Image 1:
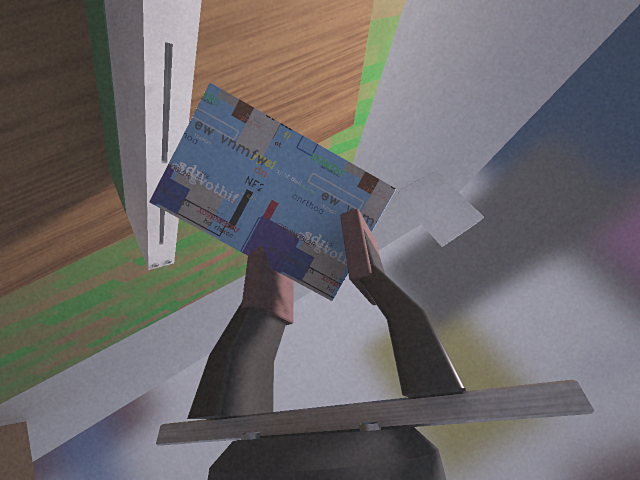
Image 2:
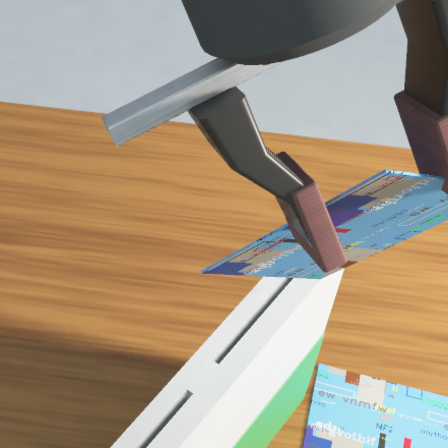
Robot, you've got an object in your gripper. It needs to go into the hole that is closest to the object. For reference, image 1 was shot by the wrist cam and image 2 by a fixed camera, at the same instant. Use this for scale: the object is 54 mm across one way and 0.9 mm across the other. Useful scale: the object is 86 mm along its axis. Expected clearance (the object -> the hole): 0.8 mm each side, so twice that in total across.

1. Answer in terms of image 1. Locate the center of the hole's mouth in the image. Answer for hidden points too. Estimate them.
(166, 113)

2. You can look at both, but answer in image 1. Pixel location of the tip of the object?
(179, 143)

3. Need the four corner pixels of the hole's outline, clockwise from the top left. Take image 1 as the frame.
(165, 42), (172, 44), (167, 163), (161, 163)

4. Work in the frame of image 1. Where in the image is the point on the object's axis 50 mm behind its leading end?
(288, 203)

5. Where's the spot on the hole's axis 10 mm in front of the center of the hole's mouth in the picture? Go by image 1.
(174, 127)

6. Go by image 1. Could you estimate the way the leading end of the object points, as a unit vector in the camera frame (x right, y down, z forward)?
[-0.87, -0.48, -0.04]

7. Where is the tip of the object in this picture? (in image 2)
(262, 275)

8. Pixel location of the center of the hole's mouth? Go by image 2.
(257, 314)

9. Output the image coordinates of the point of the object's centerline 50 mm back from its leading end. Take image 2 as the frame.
(363, 224)

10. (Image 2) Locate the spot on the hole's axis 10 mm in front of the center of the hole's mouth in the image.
(261, 296)

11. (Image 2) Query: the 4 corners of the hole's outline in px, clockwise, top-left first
(293, 268), (299, 271), (218, 364), (212, 360)

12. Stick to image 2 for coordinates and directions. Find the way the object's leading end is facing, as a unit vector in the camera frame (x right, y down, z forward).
[-0.50, 0.35, 0.80]

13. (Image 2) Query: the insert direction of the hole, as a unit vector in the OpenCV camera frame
[-0.03, 0.69, 0.73]

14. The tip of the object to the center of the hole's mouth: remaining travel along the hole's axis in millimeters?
20 mm

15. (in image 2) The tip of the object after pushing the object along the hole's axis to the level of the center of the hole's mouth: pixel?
(253, 312)

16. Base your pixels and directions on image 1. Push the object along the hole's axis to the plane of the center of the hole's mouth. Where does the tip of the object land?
(162, 112)

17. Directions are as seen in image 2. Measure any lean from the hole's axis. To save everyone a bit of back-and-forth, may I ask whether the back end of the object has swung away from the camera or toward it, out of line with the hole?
Toward

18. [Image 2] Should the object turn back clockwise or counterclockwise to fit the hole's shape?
counterclockwise

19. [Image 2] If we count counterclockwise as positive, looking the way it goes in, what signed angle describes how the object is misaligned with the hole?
-38°

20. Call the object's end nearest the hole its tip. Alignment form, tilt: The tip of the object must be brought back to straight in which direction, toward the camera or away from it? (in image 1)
The tip must be brought back 13° away from the camera.

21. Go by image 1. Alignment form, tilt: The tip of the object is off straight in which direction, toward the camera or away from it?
The tip is off straight by 13° toward the camera.
